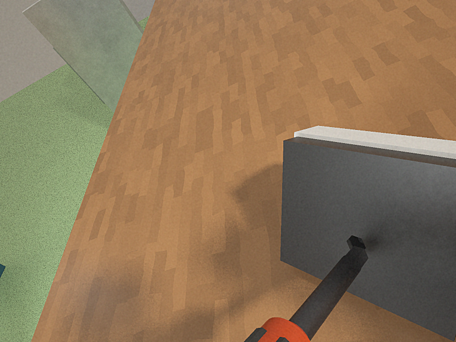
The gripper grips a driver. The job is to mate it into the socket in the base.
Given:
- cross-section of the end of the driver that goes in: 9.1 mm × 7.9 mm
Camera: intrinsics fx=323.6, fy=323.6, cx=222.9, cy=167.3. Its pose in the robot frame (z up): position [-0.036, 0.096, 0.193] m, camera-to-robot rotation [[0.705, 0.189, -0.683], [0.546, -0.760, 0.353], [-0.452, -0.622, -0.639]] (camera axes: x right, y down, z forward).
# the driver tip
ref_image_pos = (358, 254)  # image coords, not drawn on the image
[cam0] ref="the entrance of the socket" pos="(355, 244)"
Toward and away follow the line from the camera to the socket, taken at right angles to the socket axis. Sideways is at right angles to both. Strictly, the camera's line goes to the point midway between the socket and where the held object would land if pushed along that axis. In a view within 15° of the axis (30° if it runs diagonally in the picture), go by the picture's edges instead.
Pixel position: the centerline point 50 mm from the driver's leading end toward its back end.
(309, 317)
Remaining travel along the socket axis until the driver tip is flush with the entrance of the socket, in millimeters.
8 mm
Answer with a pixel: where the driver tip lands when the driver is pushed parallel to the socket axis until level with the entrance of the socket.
(365, 247)
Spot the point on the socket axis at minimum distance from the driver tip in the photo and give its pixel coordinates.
(348, 250)
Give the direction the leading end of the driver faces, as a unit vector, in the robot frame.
[-0.08, 0.81, -0.59]
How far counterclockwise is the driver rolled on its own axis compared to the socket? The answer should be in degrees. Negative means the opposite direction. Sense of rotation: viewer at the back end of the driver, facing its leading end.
0
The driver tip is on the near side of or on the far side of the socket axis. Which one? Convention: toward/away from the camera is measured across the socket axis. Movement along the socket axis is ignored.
near side
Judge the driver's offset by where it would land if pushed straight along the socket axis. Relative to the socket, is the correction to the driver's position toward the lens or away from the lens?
Away from the lens
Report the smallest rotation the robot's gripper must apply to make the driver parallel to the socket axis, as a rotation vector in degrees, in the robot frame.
[-1, -3, -4]
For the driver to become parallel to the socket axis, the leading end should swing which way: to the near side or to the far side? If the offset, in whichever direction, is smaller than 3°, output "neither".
neither
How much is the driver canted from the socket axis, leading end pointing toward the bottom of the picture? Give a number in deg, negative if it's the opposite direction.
-4
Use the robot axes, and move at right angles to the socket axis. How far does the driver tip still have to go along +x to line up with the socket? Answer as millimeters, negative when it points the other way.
-5
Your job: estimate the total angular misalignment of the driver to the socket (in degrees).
5°
